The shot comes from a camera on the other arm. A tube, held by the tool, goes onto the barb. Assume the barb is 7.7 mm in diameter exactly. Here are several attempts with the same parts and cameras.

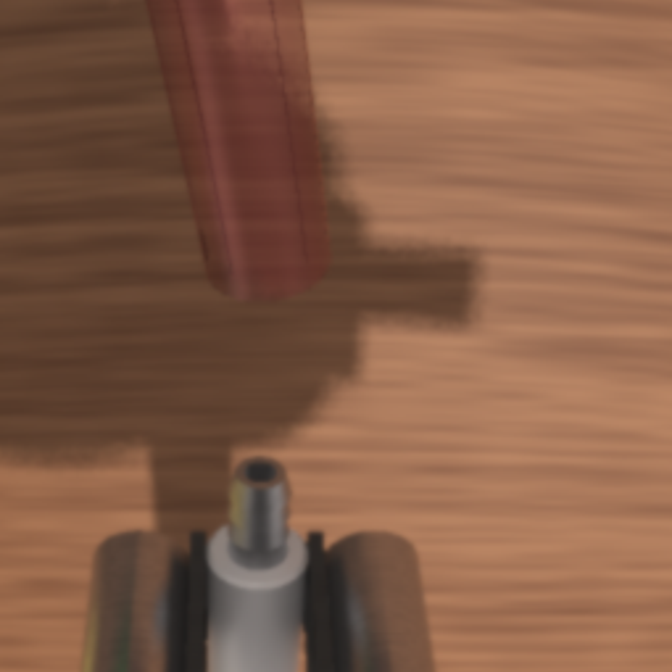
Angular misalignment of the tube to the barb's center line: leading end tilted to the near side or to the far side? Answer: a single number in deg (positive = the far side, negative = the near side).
11

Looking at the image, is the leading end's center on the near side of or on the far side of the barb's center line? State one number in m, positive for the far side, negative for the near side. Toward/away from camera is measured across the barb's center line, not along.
0.004

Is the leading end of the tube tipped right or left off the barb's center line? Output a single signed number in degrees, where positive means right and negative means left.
8

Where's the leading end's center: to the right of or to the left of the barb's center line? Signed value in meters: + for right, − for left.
0.000
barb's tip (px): (260, 472)
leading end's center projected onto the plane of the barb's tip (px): (261, 453)

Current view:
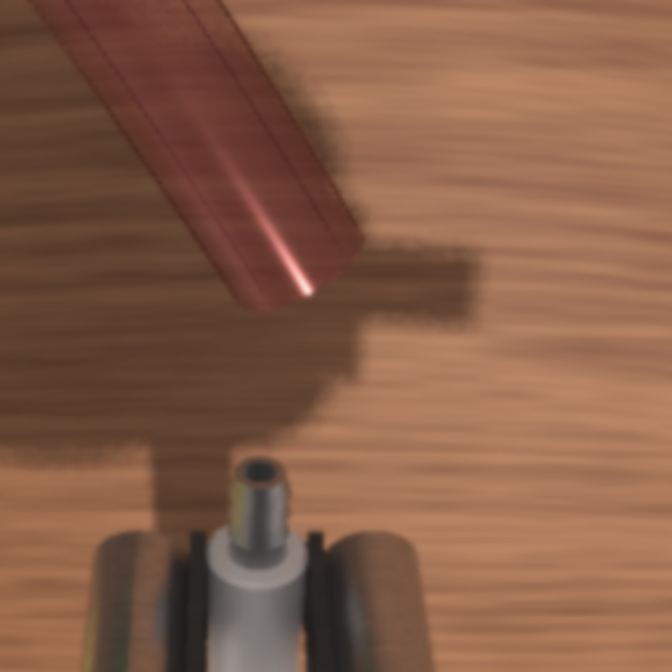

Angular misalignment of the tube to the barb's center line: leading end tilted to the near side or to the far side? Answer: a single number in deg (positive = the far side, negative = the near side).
-4

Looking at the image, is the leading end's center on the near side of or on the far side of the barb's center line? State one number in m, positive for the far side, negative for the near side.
-0.009

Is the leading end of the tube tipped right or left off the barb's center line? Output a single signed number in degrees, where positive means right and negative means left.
32

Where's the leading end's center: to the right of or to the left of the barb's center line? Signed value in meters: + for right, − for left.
0.003
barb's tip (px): (260, 472)
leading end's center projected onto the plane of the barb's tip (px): (286, 528)

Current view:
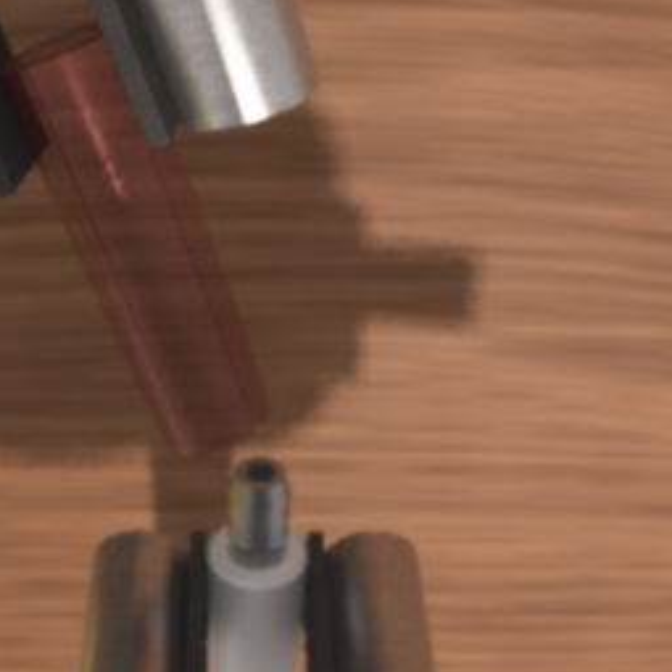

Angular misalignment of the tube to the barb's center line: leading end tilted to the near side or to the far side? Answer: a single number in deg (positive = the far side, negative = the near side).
-2

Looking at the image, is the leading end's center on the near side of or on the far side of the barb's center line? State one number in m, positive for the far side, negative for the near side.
0.000

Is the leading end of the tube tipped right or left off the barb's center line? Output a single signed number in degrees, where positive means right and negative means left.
18

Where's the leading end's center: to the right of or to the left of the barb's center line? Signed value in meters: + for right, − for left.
-0.005
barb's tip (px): (260, 472)
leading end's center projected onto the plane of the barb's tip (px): (216, 469)

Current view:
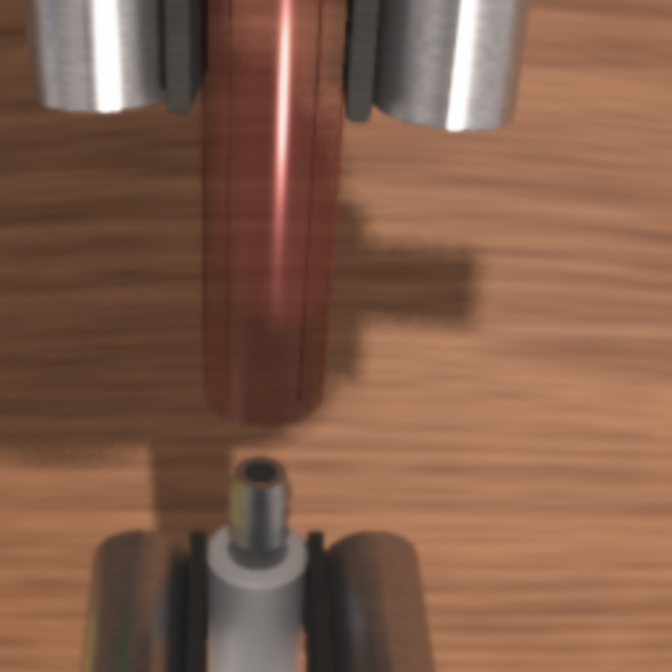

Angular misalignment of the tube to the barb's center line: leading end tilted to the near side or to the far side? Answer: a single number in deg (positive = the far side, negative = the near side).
0

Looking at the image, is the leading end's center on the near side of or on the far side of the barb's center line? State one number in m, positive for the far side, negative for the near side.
0.000

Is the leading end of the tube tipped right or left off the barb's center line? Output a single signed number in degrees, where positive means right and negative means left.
0

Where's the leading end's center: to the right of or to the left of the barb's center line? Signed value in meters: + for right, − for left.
0.000
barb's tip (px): (260, 472)
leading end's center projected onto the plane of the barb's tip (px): (260, 472)

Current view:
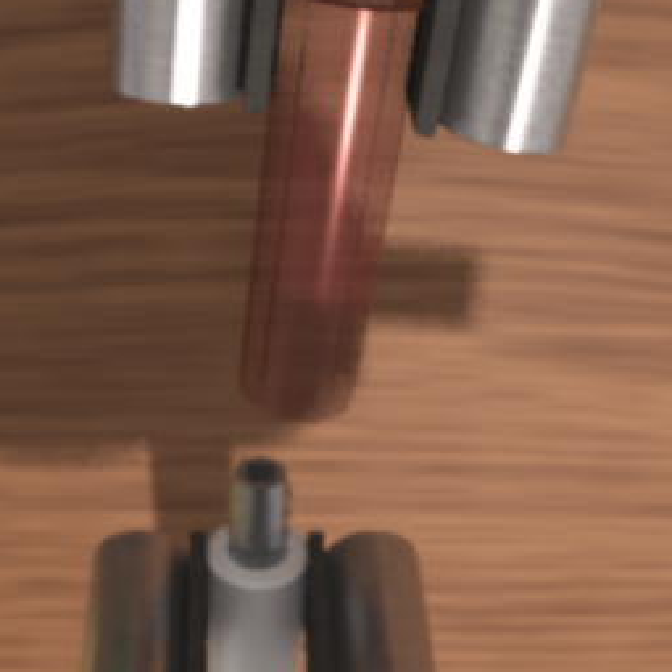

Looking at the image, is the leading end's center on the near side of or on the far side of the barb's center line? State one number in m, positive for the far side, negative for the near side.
0.004

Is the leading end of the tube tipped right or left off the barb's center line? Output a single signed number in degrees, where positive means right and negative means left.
-4

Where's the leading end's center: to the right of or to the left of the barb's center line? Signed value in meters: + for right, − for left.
0.004
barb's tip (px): (260, 472)
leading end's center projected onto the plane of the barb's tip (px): (291, 454)

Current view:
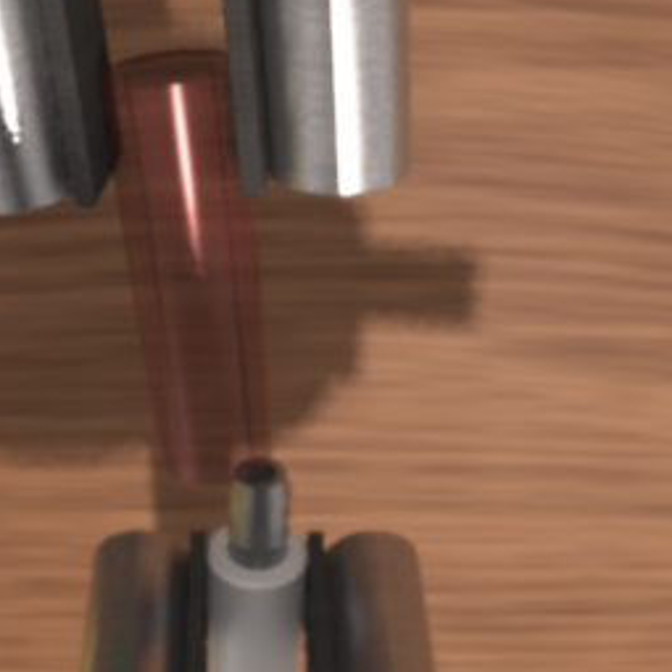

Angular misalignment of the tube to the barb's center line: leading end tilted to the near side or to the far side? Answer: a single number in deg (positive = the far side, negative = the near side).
-1

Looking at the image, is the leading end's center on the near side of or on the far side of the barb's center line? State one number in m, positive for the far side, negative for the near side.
0.000

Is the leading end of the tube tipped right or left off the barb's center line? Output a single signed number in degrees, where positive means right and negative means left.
6

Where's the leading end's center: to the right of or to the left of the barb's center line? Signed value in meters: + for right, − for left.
-0.005
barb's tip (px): (260, 472)
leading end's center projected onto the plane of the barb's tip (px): (216, 468)

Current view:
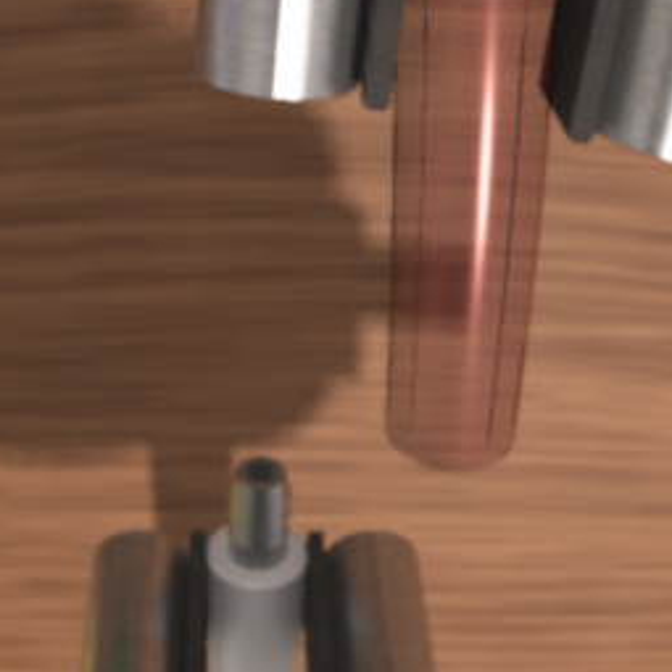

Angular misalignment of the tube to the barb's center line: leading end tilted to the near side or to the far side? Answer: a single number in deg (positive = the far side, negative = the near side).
-1

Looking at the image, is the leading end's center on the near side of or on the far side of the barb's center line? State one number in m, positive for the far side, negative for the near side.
-0.008

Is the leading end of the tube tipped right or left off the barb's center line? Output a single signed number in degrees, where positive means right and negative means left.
4

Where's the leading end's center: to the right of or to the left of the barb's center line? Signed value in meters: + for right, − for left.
0.020
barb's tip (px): (260, 472)
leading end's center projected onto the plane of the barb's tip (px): (429, 540)

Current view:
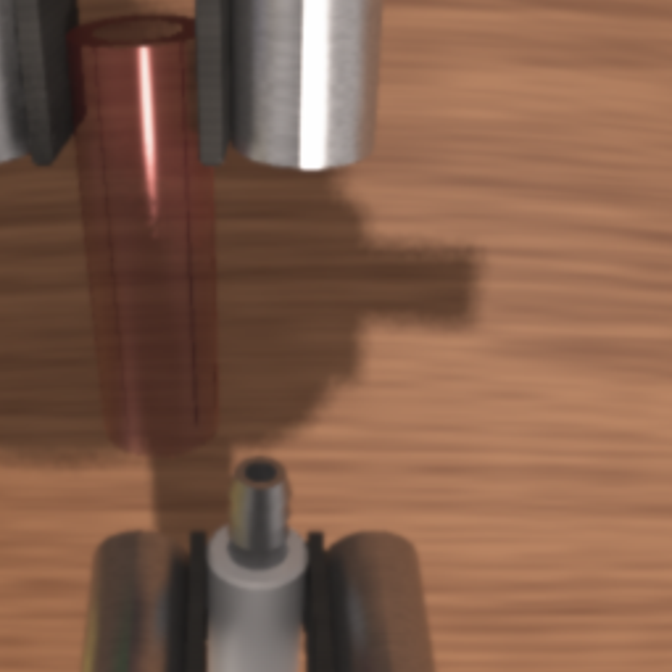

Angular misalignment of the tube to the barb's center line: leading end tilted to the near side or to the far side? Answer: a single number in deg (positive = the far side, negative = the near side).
0

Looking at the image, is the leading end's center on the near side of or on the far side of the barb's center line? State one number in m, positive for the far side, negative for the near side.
0.001

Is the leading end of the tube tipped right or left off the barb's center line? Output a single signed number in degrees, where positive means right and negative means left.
1

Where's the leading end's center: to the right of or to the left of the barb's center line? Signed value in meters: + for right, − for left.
-0.011
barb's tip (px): (260, 472)
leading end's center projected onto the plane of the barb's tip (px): (164, 465)
